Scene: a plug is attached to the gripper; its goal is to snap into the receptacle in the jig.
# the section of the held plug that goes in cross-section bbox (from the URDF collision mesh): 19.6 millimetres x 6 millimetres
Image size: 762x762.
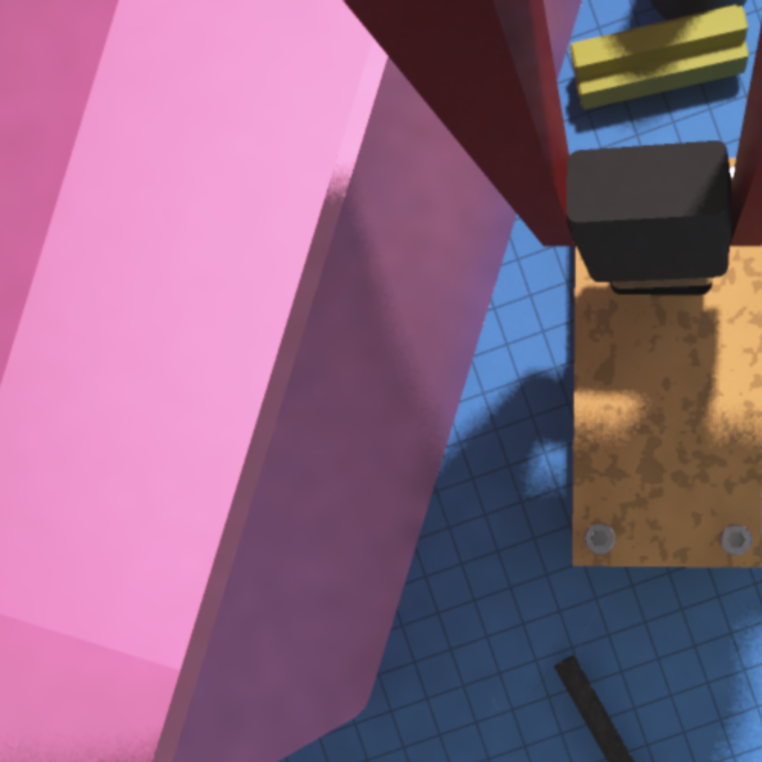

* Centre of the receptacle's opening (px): (661, 278)
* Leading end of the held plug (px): (662, 272)
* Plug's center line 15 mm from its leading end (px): (655, 232)
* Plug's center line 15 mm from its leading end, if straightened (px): (664, 231)
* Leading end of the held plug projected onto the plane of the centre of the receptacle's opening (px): (661, 282)
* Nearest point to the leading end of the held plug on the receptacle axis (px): (661, 267)
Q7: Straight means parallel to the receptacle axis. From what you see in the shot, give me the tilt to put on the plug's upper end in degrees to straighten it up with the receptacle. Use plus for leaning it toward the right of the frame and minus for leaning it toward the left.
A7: 6°
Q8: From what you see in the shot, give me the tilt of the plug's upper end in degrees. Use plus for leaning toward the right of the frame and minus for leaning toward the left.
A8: -6°
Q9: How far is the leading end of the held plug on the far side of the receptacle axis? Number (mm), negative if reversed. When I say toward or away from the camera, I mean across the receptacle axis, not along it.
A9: -1
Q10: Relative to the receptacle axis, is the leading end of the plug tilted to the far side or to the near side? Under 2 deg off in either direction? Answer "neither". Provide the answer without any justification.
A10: neither
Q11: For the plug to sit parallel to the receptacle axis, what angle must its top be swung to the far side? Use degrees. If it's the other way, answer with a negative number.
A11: 0
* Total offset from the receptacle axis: 1 mm
